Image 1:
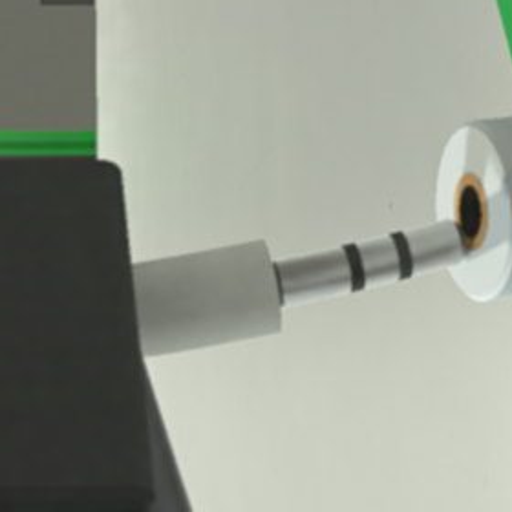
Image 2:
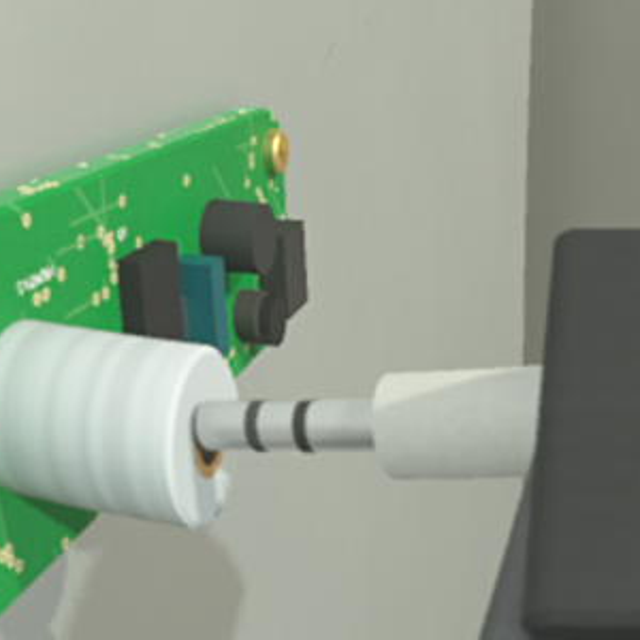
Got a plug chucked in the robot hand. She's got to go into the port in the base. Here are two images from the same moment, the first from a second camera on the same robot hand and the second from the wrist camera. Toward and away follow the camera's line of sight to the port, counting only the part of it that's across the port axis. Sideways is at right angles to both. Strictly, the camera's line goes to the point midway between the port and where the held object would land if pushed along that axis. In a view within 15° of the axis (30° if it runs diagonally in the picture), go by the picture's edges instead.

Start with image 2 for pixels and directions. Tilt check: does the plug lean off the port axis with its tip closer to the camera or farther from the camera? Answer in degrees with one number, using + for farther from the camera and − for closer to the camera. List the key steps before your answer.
If it were straight, the plug would be seen about 68° from end-on
It's seen about 58° from end-on
Its tail end leans 68 - 58 = 10° closer to the camera, so its tip points farther from the camera
So: 10

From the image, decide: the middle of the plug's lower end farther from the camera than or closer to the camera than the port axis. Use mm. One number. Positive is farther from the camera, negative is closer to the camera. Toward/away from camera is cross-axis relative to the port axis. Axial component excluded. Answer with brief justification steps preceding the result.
Image 2: tip at [203, 424], port at [208, 438]
Image 1: tip at [459, 239], port at [470, 211]
Let g be the gap along the axis, d the offset away from image 2's camera, and s the offset downward in image 2
s ≈ -0.9 mm
In image 2 it looks -0.5 mm out along the axis: 0.93 g + 0.37 d = -0.5
In image 1 it looks 1.9 mm across the axis (down is positive): -0.98 d + 0.21 s = 1.9
Solving: g = 0.3 mm, d = -2.1 mm
So: -2.1

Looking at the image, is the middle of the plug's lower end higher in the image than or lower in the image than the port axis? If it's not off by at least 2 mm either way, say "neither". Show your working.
Tip at [203, 424], port at [208, 438]
Gap along the axis ≈ 0.4 mm
Pushed straight in, it lands at [197, 423]
Its miss has a component of 13.3 px up in the image
Scale that way ≈ 14.18 px/mm
Offset = 13.3 / 14.18 = 0.9 mm
So: neither

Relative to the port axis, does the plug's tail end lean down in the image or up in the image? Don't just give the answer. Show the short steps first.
Tip at [203, 424]
20 mm back along its center line: [485, 423]
If it were straight, that would be at [497, 451]
The difference has a component of 26.4 px up in the image
At about 15.43 px/mm, that's 26.4 / 15.43 = 1.7 mm
Its tail end leans asin(1.7 / 20) = 5° that way, so its tip points down in the image
So: Up

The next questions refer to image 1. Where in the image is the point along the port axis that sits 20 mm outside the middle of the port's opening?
[193, 235]

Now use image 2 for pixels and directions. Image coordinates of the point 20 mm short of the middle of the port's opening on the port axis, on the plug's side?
[495, 465]

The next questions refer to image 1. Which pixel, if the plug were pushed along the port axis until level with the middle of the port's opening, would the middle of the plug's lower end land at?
[464, 239]

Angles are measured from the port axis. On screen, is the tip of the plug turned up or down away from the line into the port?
up

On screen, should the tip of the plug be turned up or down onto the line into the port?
down
